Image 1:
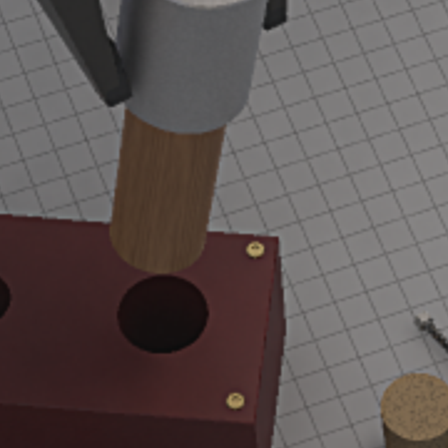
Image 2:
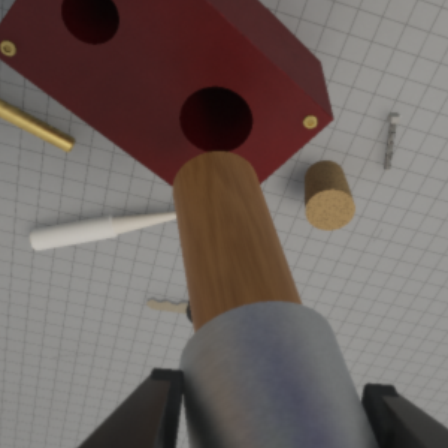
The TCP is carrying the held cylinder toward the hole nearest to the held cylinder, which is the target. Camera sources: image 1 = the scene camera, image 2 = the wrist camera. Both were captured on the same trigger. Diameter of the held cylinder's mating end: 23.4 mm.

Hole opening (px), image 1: (163, 314)
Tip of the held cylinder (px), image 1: (157, 234)
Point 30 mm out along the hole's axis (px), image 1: (152, 252)
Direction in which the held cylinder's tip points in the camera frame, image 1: [-0.21, 0.49, 0.85]
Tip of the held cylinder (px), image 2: (215, 188)
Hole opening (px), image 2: (216, 121)
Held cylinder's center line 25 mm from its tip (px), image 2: (230, 248)
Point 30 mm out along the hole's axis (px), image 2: (210, 170)
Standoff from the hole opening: 37.8 mm
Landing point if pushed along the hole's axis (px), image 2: (221, 123)
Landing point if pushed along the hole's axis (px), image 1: (170, 312)

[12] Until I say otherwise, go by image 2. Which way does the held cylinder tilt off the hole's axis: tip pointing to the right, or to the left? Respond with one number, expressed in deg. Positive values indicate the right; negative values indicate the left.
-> -11.4

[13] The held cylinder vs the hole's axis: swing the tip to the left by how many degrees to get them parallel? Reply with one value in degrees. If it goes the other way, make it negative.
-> -11.4

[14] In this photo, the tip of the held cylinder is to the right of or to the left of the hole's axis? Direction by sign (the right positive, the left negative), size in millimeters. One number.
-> 1.8

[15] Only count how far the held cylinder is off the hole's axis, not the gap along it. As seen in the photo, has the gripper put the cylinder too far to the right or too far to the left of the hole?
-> It has put it too far to the right.

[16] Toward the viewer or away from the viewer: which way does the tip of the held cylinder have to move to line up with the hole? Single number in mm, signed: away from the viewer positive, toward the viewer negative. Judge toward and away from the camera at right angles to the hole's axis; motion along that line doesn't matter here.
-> -0.6

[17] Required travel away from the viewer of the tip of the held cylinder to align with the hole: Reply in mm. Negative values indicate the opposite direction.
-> -0.6

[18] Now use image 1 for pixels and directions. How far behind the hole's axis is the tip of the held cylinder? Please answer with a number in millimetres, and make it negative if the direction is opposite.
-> 0.1
